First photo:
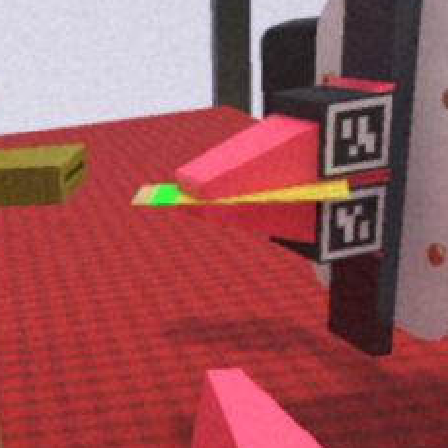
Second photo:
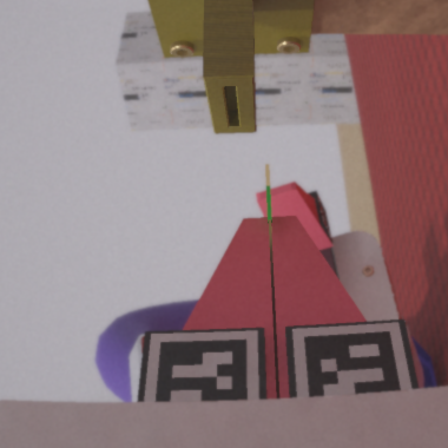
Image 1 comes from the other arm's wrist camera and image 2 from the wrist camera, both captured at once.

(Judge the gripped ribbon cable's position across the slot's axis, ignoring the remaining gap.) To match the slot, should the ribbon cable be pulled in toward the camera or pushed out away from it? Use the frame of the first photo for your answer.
Pulled in
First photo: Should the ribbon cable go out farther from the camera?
No
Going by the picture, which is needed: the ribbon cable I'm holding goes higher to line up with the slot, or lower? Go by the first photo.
higher
